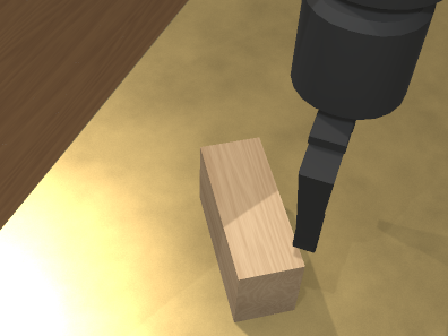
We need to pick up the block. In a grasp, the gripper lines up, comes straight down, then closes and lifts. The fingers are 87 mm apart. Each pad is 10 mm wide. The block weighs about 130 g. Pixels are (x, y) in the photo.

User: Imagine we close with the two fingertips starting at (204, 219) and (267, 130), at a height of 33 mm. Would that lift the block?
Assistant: No.
